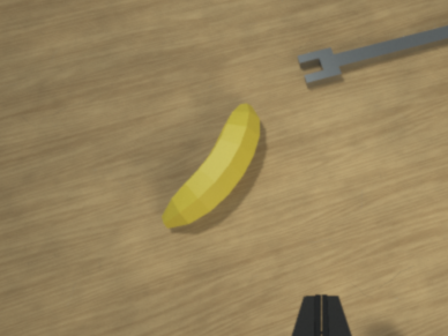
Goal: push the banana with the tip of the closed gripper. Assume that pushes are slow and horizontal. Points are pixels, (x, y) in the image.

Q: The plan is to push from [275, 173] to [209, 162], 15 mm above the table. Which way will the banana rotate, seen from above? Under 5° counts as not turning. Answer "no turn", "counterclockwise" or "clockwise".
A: no turn
